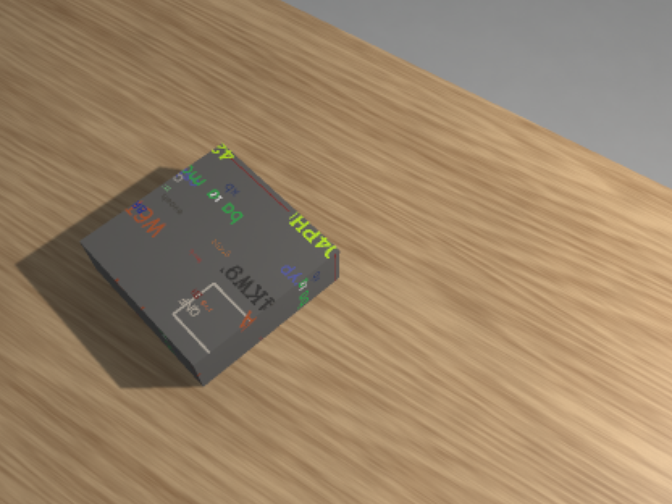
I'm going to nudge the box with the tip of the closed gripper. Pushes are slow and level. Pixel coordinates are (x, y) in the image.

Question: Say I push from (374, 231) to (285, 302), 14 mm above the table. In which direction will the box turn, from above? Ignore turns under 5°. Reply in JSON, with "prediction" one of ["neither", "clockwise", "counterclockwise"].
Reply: {"prediction": "clockwise"}
